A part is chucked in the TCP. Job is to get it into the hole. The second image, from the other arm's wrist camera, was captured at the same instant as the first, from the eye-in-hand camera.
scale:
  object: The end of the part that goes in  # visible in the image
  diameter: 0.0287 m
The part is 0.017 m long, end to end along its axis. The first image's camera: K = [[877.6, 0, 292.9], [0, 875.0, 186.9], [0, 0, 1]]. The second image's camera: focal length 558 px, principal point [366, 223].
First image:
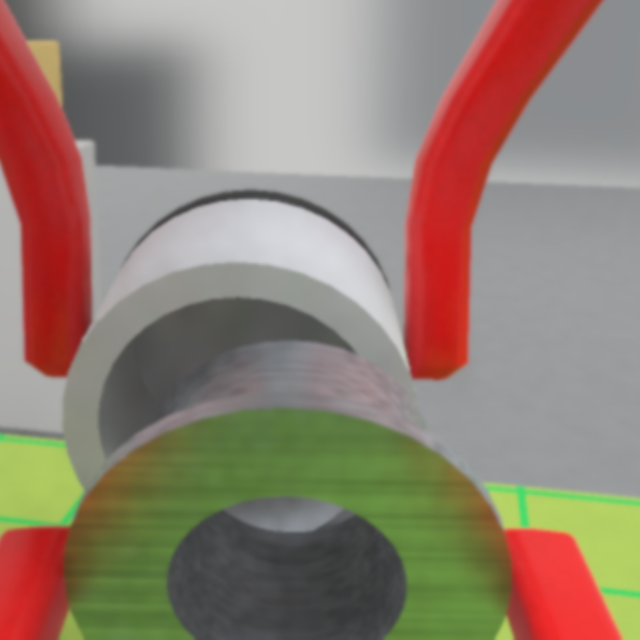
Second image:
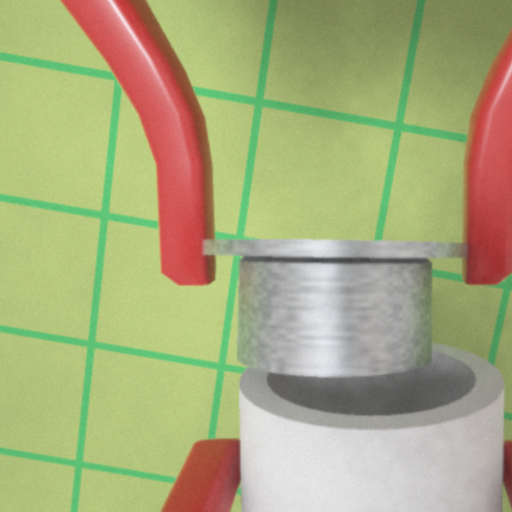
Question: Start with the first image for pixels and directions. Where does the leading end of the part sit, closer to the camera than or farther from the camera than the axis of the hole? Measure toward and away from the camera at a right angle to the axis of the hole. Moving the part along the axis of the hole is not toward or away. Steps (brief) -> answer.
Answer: The first image: leading end at [291, 456], hole at [240, 427]
The second image: leading end at [335, 355], hole at [371, 372]
Let g be the gap along the axis, d the offset away from the first image's camera, and s the offset to the right in the first image
s ≈ 5.5 mm
In the first image it looks 2.3 mm out along the axis: 0.53 g + 0.84 d - 0.05 s = 2.3
In the second image it looks 2.5 mm out along the axis: 0.94 g + 0.33 d + 0.02 s = 2.5
Solving: g = 1.9 mm, d = 1.9 mm
Final answer: farther
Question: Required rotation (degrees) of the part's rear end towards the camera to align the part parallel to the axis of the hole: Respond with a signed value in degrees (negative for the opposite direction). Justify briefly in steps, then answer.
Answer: If it were straight, the part would be seen about 34° from end-on
It's seen about 41° from end-on
Its rear end leans 41 - 34 = 7° farther from the camera, so its leading end points closer to the camera
Final answer: 7
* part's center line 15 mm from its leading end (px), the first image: [287, 572]
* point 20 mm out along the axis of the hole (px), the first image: [224, 558]
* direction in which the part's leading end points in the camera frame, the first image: [0.02, -0.40, 0.92]
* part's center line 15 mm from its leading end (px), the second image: [336, 254]
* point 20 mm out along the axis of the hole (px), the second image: [371, 236]
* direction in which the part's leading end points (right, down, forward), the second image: [-0.01, 1.00, -0.05]
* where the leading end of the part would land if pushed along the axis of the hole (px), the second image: [335, 367]
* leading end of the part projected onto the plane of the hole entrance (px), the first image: [291, 446]
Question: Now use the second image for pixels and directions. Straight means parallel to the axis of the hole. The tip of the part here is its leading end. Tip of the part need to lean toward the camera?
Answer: No
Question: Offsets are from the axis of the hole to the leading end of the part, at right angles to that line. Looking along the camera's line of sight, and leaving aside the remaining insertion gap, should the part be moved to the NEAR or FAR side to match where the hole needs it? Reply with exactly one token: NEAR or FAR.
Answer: NEAR
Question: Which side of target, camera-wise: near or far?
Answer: Far.
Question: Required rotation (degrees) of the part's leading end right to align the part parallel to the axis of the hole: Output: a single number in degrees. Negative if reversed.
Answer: 1
